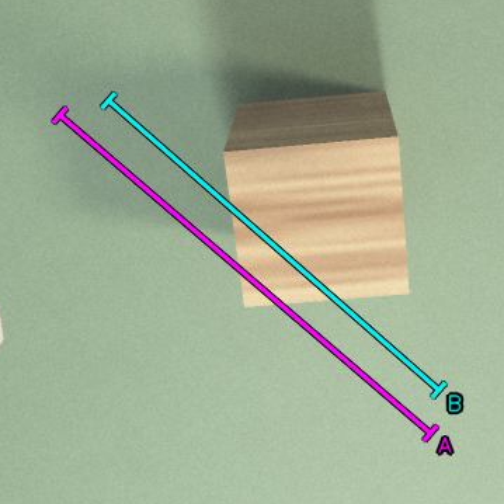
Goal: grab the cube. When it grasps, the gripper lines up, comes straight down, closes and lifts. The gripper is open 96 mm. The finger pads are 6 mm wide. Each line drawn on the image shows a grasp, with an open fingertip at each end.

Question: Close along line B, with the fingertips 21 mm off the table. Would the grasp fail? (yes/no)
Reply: yes
